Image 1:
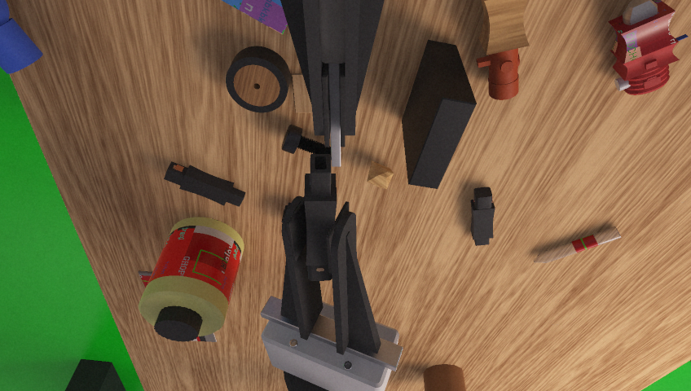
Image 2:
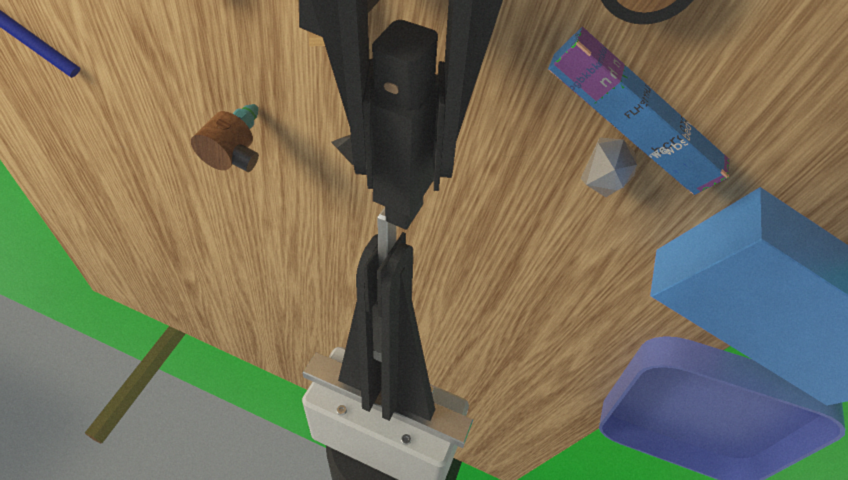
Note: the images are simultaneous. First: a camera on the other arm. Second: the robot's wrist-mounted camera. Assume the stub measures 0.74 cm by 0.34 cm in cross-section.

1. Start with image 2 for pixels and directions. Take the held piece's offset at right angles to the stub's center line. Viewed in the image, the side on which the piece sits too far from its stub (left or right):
Right

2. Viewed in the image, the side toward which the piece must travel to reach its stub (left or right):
Left

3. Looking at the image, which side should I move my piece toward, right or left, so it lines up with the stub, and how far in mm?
Left, 5.3 mm

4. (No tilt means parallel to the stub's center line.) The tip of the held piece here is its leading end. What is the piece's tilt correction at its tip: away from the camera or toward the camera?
The tip needs 8° toward the camera.

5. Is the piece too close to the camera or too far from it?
Too close

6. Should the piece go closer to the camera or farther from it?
Farther

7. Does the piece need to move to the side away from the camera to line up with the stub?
Yes

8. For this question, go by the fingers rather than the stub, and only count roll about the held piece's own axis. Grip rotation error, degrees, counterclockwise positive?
-26°
